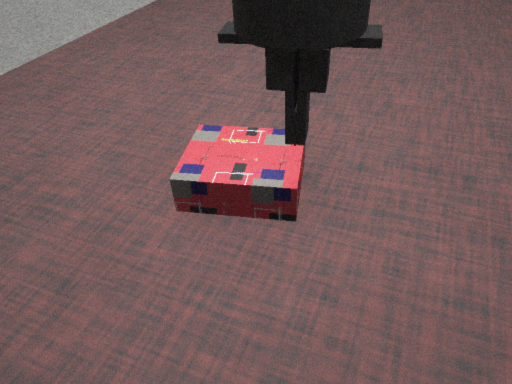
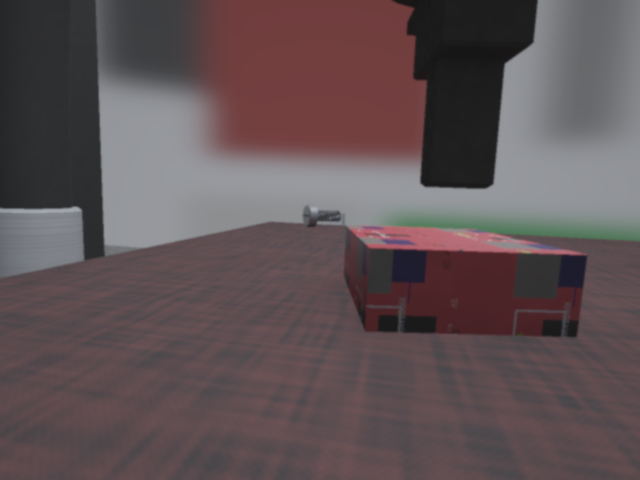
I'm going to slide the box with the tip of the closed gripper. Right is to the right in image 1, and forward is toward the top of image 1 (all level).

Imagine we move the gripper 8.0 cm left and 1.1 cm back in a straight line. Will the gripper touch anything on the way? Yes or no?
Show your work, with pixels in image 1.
Path of the gripper's tip: [296, 138] to [175, 151]
Height above the table: 5.0 cm to 5.0 cm
Nothing is in the way.
Answer: No
